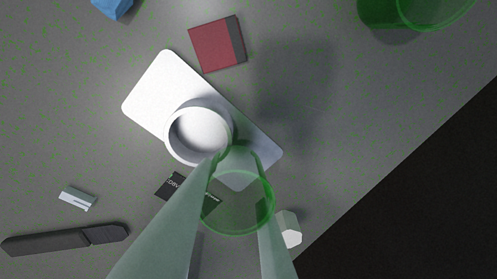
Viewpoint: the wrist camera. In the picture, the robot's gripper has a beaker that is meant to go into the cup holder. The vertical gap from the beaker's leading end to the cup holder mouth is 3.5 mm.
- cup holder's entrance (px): (198, 139)
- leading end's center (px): (236, 169)
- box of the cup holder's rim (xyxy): [168, 111, 227, 163]
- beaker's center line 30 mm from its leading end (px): (235, 195)
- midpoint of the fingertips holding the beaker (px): (234, 184)
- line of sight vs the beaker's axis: 28.4°
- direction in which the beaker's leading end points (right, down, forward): [-0.05, -0.34, 0.94]
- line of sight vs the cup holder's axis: 28.3°
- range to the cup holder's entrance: 13.7 cm
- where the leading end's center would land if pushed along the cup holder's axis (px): (236, 166)
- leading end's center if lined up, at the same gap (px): (197, 141)
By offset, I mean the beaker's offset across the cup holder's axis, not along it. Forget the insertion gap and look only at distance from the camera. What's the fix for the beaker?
Move it toward the camera.
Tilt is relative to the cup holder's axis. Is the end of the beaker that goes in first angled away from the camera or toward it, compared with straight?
away
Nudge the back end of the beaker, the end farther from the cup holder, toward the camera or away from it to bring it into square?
Away from it
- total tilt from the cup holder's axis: 6.2°
